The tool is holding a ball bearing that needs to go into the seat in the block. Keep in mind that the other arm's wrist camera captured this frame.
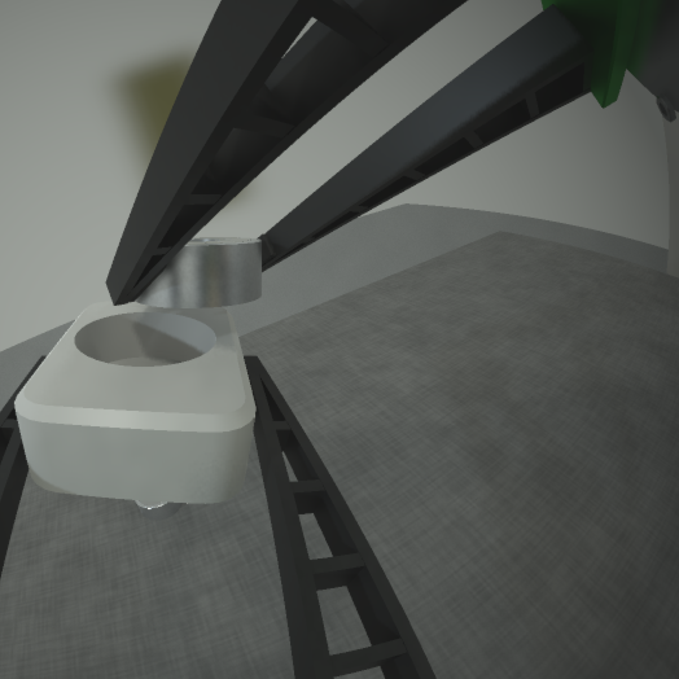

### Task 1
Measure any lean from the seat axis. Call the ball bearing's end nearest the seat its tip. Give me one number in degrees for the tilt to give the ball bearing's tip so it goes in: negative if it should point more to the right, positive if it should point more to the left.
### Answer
+4°

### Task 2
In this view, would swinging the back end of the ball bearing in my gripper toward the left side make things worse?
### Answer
Yes

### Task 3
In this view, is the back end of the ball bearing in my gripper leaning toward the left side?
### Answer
Yes

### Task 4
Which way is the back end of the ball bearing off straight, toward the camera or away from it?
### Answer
Away from the camera, by 5°.

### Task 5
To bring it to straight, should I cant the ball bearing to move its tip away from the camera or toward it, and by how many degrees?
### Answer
Tip away from the camera, 5°

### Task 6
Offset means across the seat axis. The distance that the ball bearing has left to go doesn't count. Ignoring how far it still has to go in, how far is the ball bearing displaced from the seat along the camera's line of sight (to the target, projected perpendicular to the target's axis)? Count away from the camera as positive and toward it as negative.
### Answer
+11.6 mm

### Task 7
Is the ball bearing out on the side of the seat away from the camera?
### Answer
Yes

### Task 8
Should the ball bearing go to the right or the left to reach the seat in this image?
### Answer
The left

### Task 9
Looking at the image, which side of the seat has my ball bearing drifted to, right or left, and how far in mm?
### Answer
Right, 13.8 mm
